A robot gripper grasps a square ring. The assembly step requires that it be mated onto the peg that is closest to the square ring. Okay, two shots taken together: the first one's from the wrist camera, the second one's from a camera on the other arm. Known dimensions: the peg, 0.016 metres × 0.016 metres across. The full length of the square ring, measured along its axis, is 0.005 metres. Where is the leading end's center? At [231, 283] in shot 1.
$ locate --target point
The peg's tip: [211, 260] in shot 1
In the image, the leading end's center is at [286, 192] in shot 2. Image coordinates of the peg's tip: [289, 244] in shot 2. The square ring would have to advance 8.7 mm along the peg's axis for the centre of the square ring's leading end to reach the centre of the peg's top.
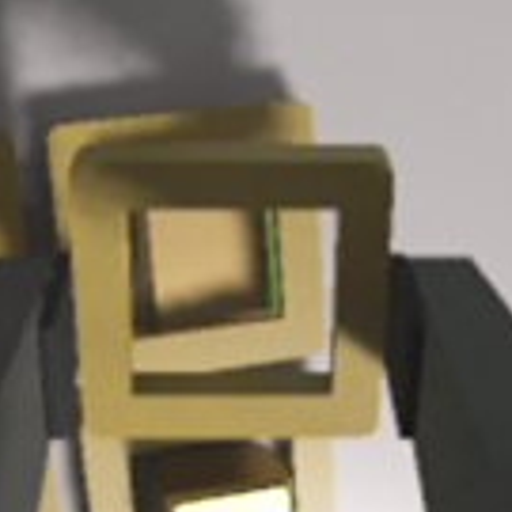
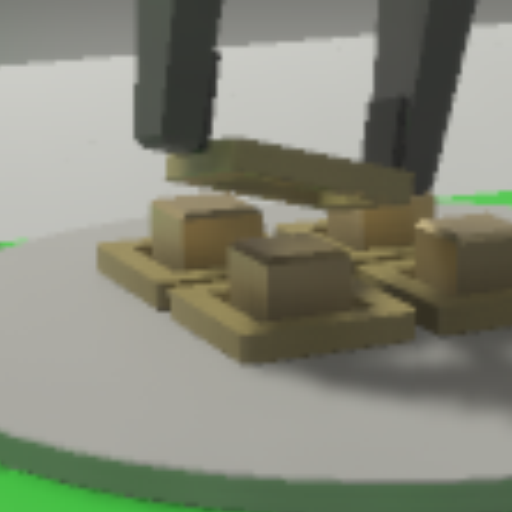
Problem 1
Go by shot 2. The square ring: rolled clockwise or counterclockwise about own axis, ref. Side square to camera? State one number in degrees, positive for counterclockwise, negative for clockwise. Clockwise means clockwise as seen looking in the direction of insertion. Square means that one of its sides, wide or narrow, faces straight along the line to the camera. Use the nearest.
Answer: 22.3

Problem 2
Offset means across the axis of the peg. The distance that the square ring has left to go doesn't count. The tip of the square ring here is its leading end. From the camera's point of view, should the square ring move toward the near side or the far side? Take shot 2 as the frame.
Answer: Toward the near side.

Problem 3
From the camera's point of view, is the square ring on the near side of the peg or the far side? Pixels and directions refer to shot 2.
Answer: The far side.

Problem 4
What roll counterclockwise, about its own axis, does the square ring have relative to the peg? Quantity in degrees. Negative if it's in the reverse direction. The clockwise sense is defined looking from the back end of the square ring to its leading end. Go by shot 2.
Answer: -2.7

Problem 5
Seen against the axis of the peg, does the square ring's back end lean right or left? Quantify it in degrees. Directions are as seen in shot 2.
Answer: right, 8.1 degrees

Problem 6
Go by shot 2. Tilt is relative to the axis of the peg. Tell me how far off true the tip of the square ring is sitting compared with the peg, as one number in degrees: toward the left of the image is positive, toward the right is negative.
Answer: 8.1°

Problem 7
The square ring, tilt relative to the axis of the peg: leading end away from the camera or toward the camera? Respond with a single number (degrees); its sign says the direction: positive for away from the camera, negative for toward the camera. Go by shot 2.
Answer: -18.4

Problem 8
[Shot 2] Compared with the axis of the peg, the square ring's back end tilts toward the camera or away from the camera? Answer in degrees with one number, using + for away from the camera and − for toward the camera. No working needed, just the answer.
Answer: 18.4

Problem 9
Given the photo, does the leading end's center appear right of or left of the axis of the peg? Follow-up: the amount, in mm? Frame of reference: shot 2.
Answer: left, 0.4 mm
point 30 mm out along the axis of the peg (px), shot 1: [287, 323]
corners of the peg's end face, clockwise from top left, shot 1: [147, 208], [264, 194], [272, 309], [158, 325]
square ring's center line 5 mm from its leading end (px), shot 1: [231, 305]
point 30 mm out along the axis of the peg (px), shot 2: [285, 66]
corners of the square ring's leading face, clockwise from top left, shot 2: [161, 180], [231, 170], [413, 205], [333, 212]
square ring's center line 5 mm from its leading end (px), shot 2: [289, 163]
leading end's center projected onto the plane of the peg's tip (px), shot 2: [287, 243]
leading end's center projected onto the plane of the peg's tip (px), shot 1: [212, 267]
